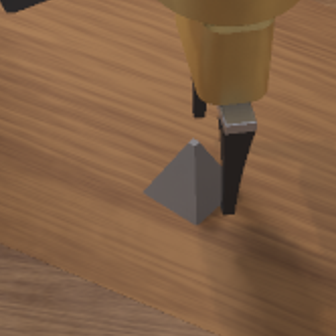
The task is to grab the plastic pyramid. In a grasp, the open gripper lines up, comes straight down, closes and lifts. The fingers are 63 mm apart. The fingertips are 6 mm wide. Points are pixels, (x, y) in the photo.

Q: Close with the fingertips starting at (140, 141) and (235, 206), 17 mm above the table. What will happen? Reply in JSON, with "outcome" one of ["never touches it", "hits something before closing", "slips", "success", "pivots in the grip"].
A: {"outcome": "success"}
